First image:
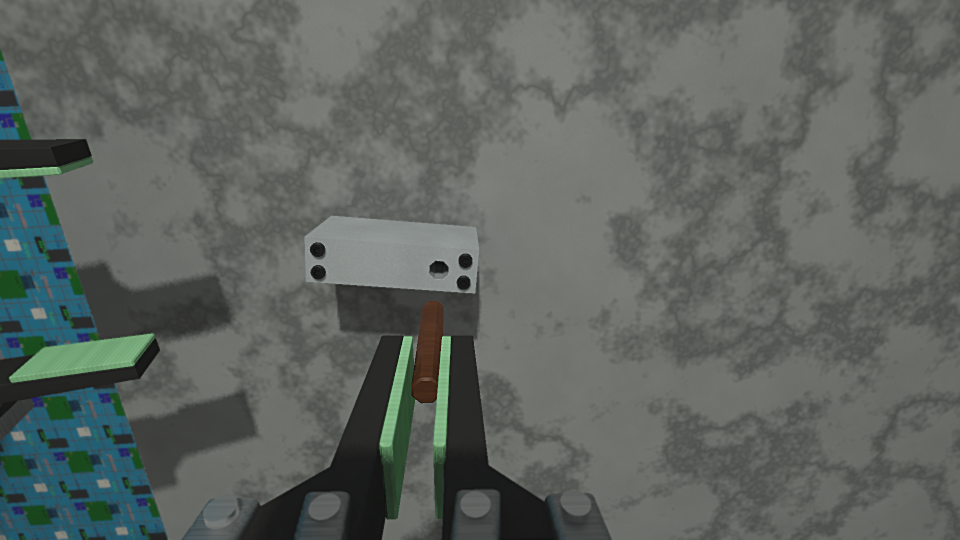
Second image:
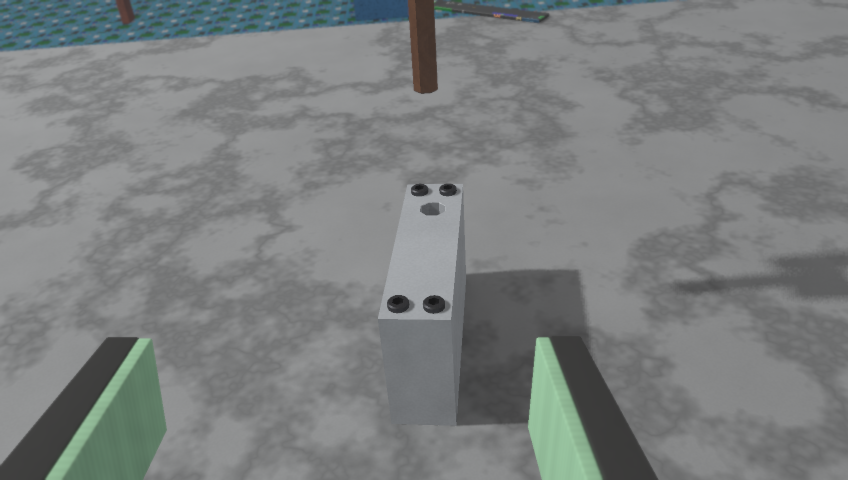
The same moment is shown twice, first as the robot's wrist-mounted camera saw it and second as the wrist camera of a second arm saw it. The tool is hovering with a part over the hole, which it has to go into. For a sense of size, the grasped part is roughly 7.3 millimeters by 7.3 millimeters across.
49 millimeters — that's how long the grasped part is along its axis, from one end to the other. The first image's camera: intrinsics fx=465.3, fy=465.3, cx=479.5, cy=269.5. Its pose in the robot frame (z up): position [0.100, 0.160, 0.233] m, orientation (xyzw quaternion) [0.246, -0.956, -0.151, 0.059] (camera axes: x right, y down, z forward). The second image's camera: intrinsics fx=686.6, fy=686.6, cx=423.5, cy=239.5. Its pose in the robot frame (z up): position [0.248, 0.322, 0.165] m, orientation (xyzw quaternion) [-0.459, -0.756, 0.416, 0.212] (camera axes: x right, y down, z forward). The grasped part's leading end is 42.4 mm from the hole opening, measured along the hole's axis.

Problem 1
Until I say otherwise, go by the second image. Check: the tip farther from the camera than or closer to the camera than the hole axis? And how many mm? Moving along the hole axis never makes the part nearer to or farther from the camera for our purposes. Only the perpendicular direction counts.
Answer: 0.0 mm
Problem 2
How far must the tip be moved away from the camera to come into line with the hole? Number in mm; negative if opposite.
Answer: 0.0
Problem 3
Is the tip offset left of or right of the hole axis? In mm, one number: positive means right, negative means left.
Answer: 0.2
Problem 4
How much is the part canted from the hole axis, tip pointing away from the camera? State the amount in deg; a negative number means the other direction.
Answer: -1
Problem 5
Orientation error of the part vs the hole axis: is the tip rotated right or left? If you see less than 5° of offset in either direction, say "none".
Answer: none
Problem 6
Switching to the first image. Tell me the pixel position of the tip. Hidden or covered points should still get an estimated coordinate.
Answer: [433, 309]
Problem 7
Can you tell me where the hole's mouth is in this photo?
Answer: [438, 270]
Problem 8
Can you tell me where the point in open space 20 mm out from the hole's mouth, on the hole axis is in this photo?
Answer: [436, 286]
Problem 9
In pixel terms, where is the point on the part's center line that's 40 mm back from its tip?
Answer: [428, 371]
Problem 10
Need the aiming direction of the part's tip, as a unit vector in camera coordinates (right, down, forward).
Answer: [-0.06, -0.32, 0.94]
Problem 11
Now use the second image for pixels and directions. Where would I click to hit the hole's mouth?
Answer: [432, 208]
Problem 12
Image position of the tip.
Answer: [425, 89]
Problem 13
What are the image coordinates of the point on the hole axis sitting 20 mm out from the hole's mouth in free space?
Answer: [429, 155]
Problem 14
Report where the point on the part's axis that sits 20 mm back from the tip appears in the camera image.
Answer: [422, 23]
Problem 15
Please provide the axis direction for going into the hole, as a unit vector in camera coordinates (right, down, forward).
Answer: [0.06, 0.82, 0.56]
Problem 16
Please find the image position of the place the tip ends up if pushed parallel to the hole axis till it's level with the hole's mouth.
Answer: [433, 208]
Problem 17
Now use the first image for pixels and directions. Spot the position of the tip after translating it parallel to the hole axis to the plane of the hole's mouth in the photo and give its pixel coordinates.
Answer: [438, 270]
